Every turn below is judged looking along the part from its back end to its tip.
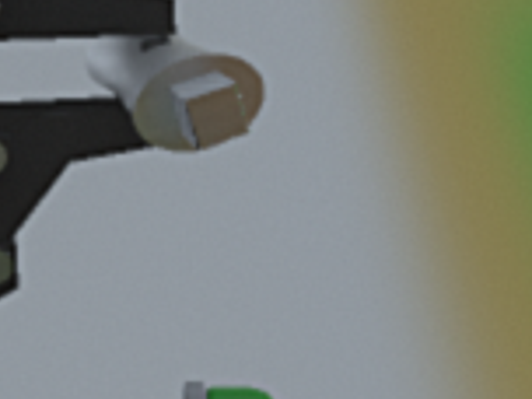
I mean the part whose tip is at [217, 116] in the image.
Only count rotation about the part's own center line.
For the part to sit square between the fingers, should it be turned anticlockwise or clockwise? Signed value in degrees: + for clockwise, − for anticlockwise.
-16
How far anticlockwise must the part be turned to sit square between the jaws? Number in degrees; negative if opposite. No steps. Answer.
+16
